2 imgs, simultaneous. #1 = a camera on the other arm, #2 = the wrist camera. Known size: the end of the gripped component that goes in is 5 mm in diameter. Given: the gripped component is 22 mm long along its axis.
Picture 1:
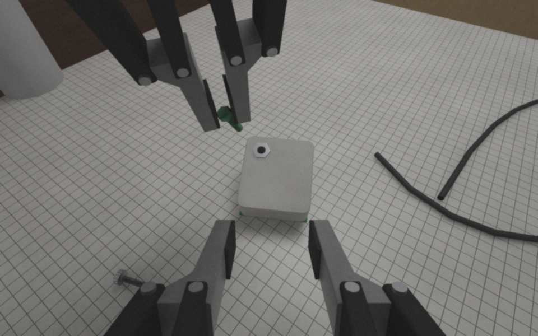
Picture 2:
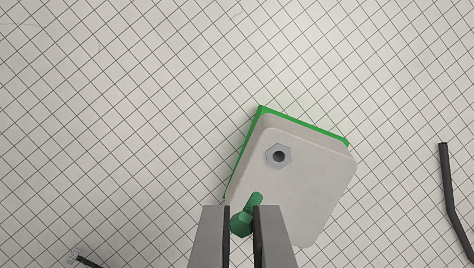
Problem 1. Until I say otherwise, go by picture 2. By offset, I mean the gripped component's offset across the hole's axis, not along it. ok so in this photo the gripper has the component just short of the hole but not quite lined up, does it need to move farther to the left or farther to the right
farther to the right

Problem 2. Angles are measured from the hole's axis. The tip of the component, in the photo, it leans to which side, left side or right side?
right

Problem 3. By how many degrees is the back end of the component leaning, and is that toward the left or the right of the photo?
18°, toward the left.
